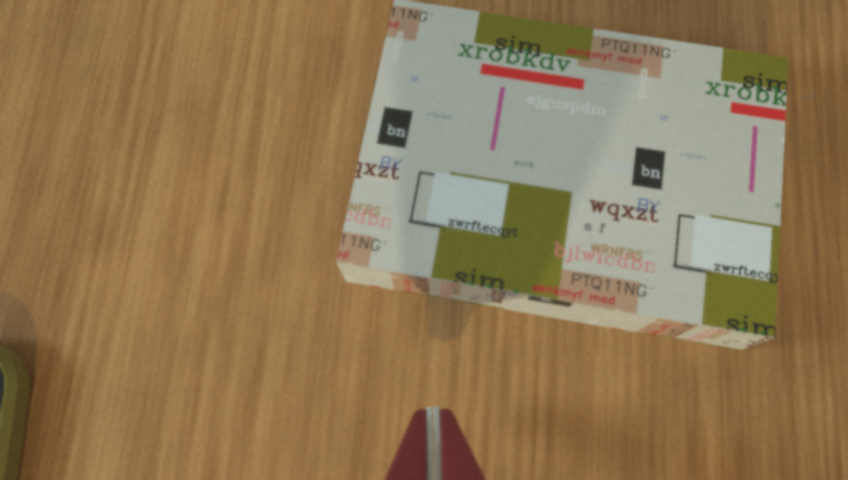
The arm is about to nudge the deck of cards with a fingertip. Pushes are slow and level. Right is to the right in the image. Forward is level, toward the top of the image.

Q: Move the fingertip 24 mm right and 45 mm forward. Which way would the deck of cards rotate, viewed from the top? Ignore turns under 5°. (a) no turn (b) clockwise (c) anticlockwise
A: a
